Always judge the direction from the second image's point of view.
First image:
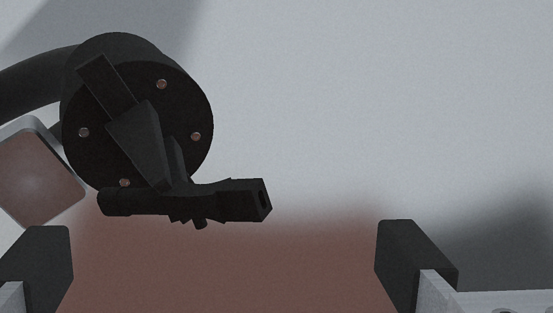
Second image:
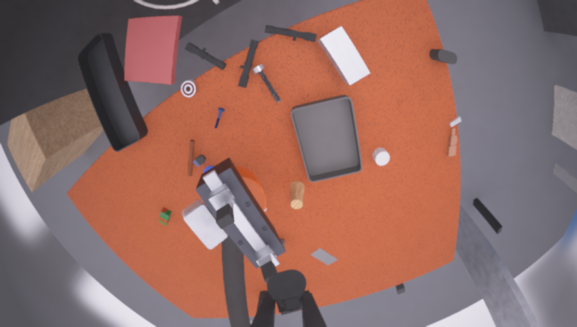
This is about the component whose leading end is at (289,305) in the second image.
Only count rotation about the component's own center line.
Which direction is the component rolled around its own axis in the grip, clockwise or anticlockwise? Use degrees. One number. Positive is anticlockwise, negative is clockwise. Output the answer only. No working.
16
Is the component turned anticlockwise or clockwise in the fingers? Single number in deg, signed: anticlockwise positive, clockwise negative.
16
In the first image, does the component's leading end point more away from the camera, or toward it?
toward
